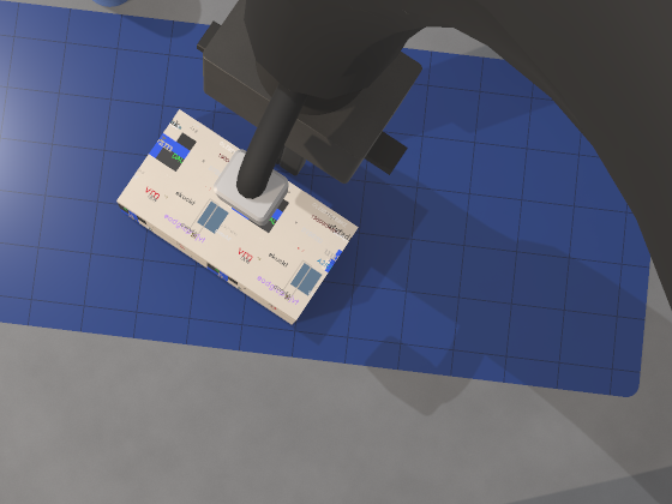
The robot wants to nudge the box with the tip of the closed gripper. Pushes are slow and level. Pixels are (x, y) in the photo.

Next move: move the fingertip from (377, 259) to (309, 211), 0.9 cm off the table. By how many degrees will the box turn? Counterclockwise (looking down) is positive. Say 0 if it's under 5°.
14
